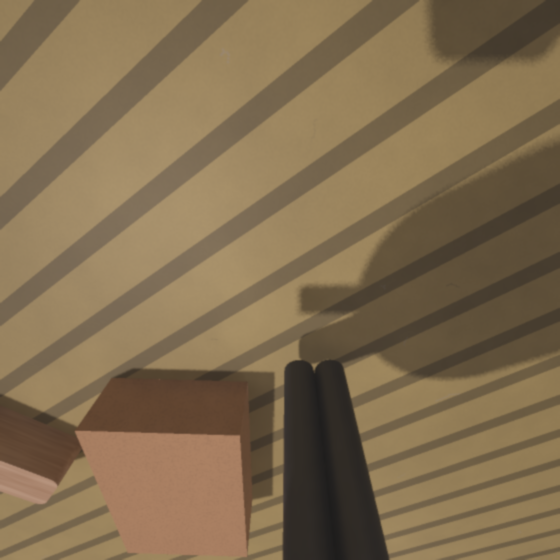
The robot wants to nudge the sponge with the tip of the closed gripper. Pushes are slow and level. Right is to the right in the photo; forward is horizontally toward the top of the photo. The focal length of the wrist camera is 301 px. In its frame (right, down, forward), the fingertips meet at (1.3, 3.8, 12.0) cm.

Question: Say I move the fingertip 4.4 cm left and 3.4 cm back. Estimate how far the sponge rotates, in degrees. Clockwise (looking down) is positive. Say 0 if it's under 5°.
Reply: -21

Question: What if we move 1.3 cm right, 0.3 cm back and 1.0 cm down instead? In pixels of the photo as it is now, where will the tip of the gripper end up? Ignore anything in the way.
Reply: (340, 363)

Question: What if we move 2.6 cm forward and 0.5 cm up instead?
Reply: (318, 329)

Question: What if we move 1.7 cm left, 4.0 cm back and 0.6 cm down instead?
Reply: (273, 428)

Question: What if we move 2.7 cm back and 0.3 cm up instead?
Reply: (311, 427)

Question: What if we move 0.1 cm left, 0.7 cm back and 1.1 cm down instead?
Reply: (307, 368)
